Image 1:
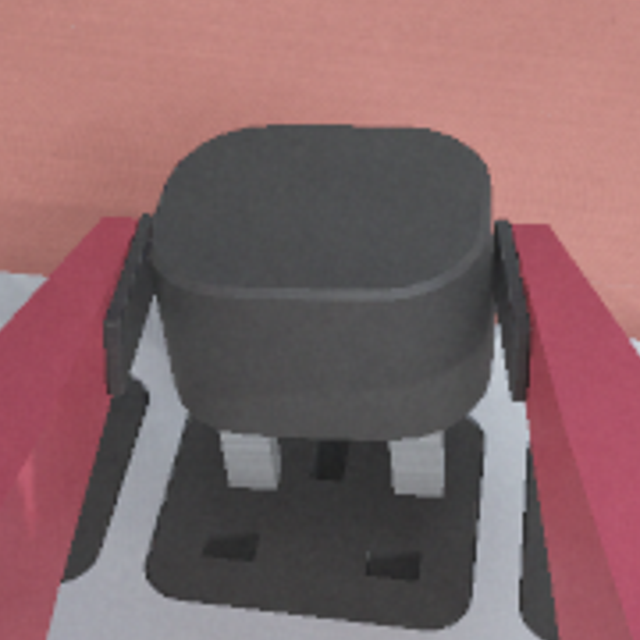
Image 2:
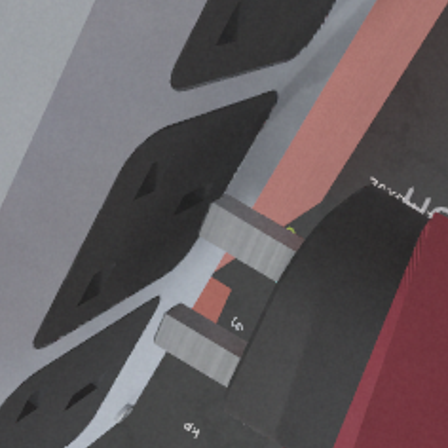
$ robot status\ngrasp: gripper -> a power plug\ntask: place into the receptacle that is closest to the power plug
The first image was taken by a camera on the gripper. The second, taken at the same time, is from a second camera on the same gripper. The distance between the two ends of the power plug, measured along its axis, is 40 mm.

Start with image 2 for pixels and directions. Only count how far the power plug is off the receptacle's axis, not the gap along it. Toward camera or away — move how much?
5.5 mm toward the camera.

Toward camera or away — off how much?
5.5 mm away from the camera.

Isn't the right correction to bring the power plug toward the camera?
Yes

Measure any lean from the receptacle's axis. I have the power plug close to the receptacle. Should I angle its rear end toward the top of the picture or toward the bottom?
Bottom

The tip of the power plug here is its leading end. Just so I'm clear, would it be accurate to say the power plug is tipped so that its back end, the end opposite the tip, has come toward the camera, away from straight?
Yes

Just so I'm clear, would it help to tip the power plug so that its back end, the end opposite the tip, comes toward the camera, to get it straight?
No
